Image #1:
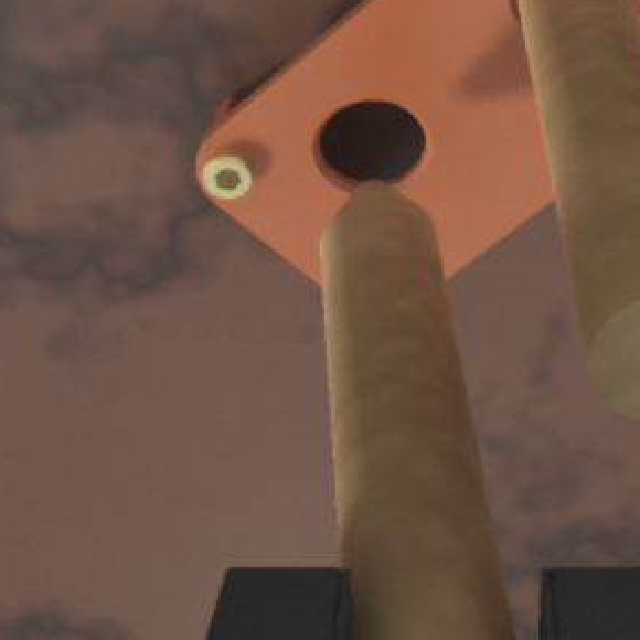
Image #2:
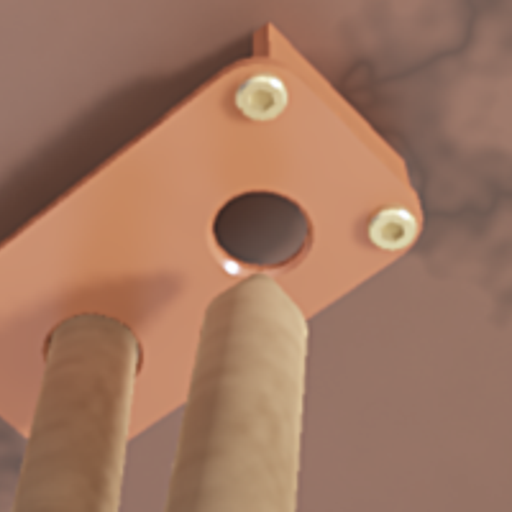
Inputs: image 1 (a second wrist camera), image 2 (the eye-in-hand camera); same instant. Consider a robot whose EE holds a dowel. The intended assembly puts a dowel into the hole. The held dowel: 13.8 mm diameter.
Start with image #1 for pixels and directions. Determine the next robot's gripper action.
Tilt the dowel's rear end 6° left, pivoting on its tip. Move the dowel 1 mm farther from the camera. Then slide it straight in.
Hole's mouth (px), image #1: (372, 148)
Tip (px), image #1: (372, 194)
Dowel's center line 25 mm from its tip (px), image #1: (393, 359)
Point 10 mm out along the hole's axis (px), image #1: (371, 200)
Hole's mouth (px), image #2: (259, 234)
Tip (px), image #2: (259, 286)
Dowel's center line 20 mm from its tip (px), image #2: (245, 396)
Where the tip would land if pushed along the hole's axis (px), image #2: (258, 240)
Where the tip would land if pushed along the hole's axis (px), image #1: (373, 142)
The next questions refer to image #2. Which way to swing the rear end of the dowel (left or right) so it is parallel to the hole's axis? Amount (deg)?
6° right
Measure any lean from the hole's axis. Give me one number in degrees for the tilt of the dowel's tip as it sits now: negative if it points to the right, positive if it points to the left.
-6°
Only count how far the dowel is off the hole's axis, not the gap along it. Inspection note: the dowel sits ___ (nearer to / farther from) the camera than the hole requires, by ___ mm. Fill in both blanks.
Farther from, 1 mm
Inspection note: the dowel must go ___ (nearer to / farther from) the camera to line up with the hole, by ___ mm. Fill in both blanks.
Nearer to, 1 mm
